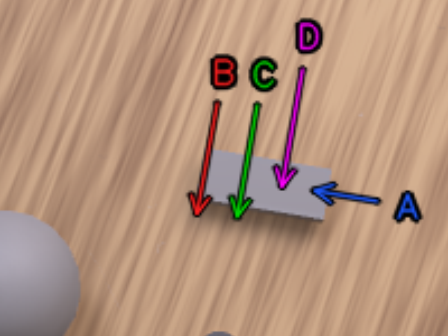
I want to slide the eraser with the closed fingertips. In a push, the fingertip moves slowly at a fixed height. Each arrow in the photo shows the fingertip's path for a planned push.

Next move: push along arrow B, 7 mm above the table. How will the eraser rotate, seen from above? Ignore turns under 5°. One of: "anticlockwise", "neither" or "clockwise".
anticlockwise

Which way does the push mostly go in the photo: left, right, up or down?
down
